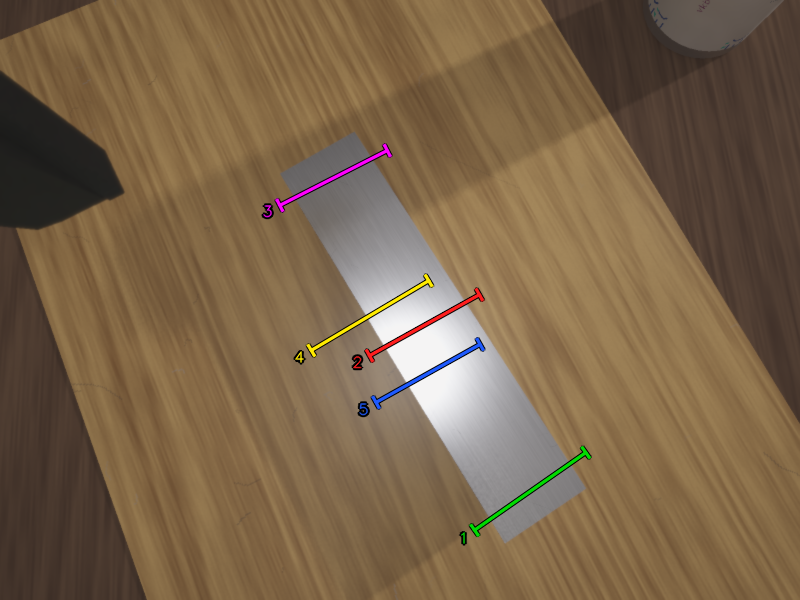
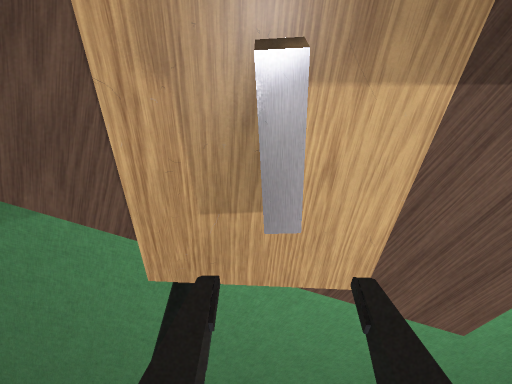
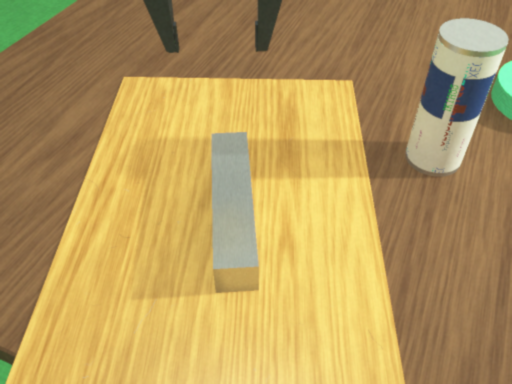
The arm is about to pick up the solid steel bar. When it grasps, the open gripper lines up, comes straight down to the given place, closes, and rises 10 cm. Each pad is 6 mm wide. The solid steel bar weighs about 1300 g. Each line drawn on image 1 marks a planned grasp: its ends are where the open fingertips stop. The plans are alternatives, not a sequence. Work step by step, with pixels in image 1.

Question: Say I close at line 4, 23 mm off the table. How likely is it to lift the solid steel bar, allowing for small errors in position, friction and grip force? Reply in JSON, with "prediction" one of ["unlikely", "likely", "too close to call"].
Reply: Open fingertips: (311, 350) and (428, 280)
Way in: a finger hits the solid steel bar at (429, 268).
Answer: {"prediction": "unlikely"}

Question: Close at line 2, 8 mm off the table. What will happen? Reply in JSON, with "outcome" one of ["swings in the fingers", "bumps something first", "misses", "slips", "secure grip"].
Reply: Open fingertips: (369, 355) and (479, 294)
Way in: clear.
The fingers overlap it by 24 mm from their tips.
Width at the pads: 33 mm
Once gripped, the pads press on it head-on.
Weight: about 1300 g
Center of mass: (422, 326), 1 mm horizontally from the middle of where it's gripped
The pads can hold that.
Answer: {"outcome": "secure grip"}
